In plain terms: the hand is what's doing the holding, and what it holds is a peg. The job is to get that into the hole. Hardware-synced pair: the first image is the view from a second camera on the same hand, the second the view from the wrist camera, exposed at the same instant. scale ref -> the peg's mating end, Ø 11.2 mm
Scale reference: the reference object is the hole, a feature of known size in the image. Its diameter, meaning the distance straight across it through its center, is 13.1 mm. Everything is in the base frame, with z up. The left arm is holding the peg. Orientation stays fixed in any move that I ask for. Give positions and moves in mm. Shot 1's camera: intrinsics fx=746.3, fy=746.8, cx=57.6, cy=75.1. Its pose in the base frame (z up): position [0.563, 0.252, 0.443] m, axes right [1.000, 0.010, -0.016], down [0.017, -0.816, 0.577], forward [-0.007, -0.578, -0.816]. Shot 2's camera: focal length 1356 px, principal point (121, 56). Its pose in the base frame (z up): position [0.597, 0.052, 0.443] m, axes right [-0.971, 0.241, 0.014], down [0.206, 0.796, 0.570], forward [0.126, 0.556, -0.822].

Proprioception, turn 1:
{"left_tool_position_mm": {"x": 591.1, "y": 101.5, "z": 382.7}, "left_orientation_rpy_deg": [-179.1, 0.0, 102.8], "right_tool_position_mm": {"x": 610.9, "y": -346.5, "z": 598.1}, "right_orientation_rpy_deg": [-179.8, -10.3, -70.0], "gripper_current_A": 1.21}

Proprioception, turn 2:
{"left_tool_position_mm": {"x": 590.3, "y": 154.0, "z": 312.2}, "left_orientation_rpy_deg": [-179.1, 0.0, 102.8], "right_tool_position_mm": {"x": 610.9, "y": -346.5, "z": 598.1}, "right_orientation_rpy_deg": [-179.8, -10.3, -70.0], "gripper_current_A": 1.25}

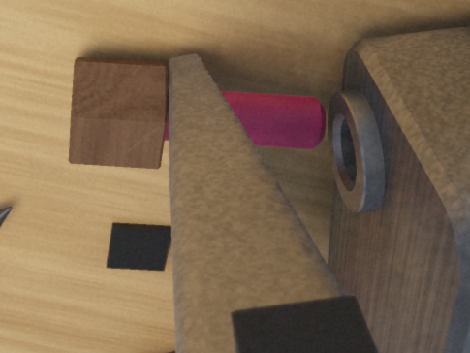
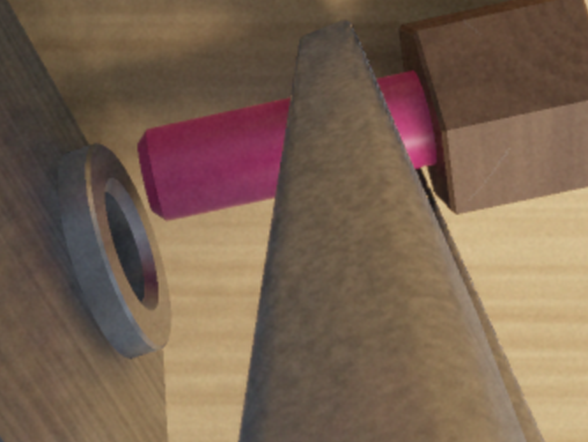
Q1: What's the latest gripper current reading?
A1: 1.25 A
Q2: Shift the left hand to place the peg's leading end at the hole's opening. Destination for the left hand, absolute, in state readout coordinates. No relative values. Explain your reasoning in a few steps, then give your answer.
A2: Now at {"x": 590.3, "y": 154.0, "z": 312.2}
Move by {"x": 2.0, "y": 0.8, "z": 10.0}
x: 590.3 + 2.0 = 592.3
y: 154.0 + 0.8 = 154.8
z: 312.2 + 10.0 = 322.2
Answer: {"x": 592.3, "y": 154.8, "z": 322.2}
